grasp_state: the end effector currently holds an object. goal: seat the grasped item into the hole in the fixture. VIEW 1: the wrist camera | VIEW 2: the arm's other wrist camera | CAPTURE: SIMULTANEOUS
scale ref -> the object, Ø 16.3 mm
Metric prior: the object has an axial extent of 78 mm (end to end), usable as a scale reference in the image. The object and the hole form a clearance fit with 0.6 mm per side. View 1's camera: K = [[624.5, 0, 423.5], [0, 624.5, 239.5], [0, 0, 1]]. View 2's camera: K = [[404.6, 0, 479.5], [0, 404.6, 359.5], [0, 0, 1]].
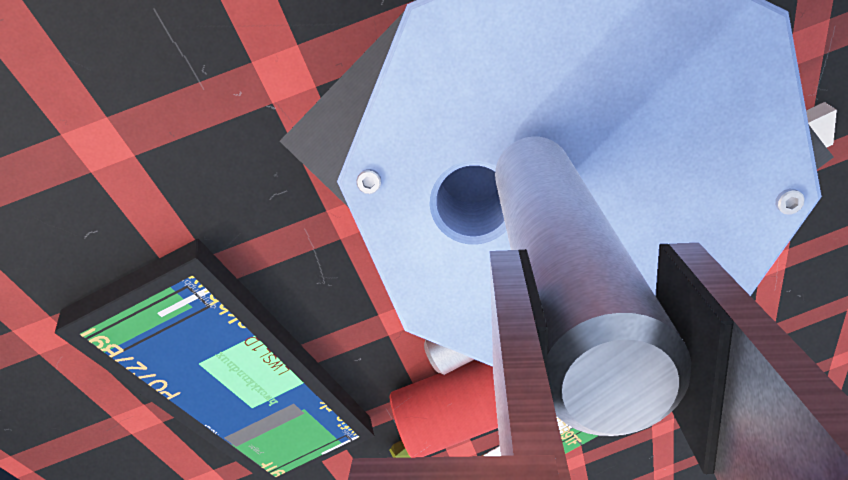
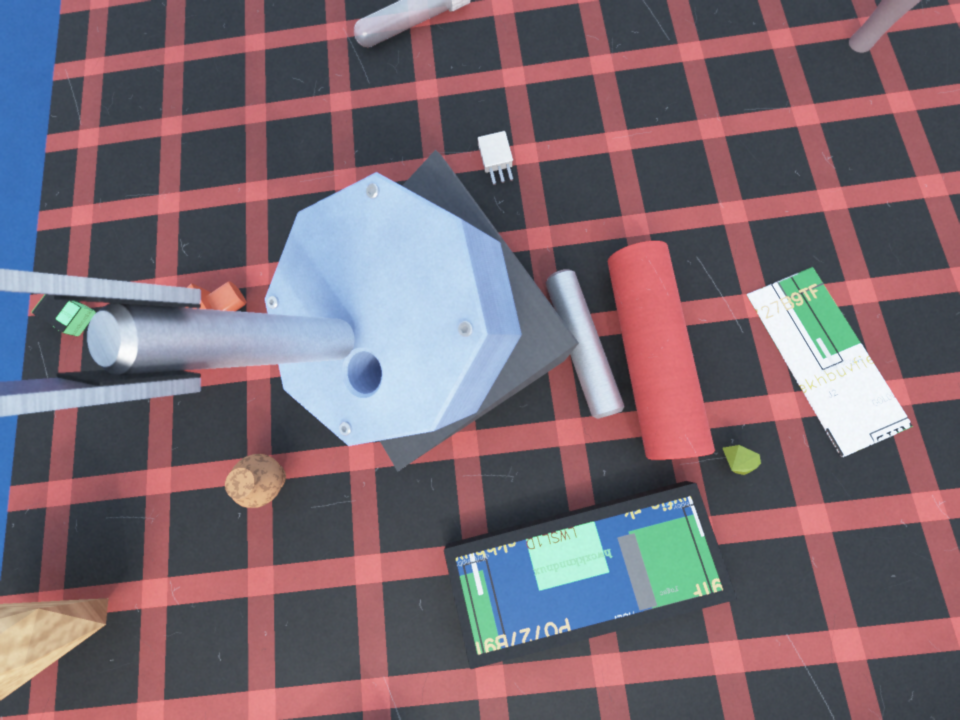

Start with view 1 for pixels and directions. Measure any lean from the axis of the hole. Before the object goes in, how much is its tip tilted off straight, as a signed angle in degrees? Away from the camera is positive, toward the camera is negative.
-2°

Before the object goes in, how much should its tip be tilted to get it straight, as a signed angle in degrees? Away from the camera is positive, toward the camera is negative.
+2°

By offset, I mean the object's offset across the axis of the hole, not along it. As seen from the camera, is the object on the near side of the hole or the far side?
near

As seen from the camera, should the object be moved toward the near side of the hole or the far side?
far

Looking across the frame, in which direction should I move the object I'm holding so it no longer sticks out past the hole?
To the left.

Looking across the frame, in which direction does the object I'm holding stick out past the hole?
To the right.

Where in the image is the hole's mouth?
[473, 203]

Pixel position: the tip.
[531, 170]

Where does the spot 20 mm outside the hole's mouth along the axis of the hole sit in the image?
[475, 234]

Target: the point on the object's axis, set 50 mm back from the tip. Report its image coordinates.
[572, 272]

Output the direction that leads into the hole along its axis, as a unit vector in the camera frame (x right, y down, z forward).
[0.05, -0.37, 0.93]

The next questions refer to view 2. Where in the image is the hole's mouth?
[361, 372]

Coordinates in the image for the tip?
[340, 339]

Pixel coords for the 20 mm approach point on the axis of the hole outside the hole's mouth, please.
[324, 377]

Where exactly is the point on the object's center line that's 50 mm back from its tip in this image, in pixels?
[222, 339]

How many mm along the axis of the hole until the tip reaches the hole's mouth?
3.4 mm

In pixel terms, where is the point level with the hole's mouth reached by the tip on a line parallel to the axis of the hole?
[346, 339]

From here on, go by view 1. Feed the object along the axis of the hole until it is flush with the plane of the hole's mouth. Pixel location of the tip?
[529, 166]

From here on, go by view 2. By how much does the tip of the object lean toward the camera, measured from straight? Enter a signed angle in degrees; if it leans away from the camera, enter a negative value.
-2°

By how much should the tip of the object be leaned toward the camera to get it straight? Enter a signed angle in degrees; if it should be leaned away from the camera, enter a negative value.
2°

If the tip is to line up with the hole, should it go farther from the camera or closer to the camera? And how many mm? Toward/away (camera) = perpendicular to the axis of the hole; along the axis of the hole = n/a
Closer, 6.3 mm
